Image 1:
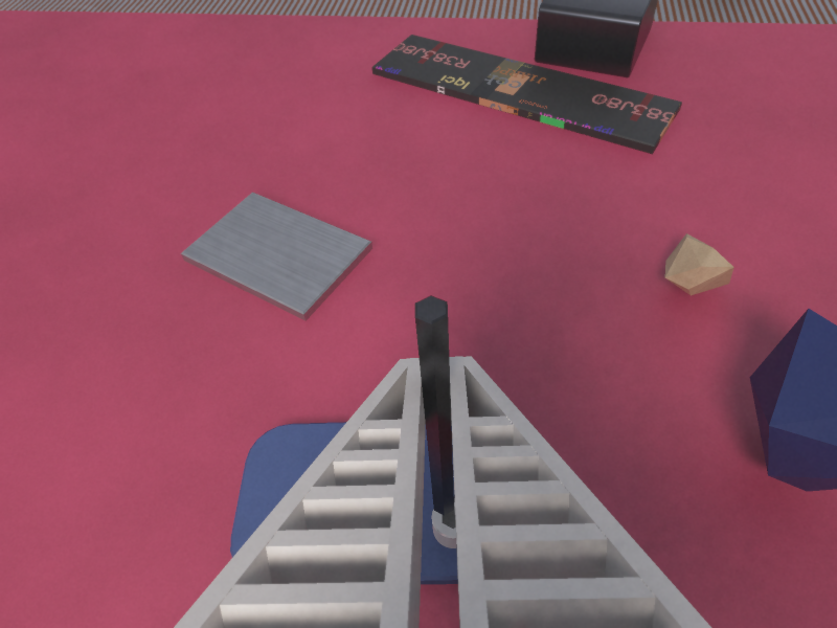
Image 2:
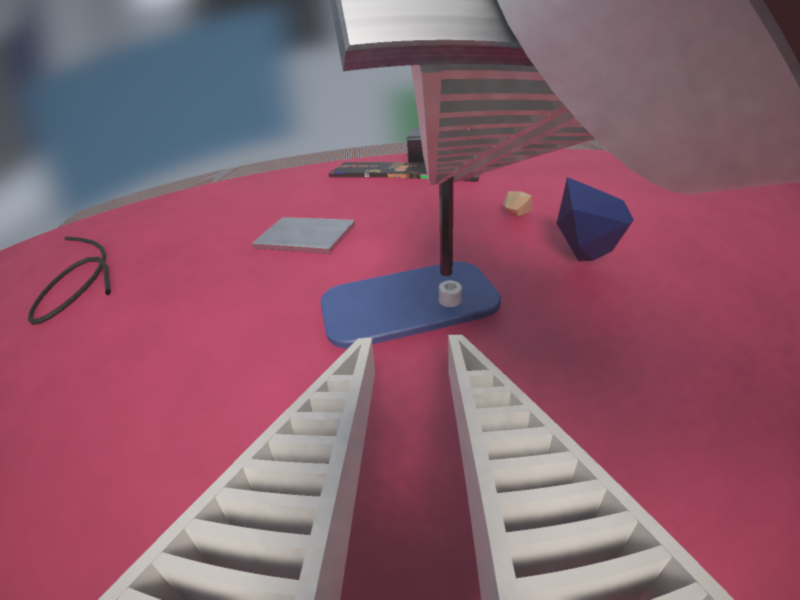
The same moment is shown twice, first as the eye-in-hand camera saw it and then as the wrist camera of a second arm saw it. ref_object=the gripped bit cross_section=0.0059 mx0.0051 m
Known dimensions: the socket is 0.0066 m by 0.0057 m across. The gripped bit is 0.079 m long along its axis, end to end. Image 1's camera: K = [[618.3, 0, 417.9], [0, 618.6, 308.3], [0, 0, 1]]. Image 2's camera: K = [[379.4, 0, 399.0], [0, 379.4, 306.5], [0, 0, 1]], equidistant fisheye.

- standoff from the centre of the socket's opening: 7.7 mm
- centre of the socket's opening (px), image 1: (452, 516)
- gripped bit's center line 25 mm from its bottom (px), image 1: (441, 461)
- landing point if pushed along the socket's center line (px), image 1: (444, 516)

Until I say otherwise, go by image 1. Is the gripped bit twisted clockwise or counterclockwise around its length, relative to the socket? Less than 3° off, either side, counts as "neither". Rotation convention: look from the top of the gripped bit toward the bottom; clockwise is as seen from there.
neither
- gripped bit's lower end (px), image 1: (443, 504)
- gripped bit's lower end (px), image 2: (446, 273)
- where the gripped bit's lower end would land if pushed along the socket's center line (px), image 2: (446, 287)
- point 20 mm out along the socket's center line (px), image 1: (451, 485)
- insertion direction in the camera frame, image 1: [0.06, 0.64, 0.77]
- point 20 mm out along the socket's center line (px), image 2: (450, 250)
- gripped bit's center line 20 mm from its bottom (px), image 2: (446, 235)

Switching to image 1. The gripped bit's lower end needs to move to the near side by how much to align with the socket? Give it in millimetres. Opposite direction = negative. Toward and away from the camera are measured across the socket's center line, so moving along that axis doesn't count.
0.2
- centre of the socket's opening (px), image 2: (450, 286)

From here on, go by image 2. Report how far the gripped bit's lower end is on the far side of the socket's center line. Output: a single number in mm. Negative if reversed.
-0.6

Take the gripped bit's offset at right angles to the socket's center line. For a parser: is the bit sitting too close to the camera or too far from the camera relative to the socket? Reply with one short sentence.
It is too close to the camera.
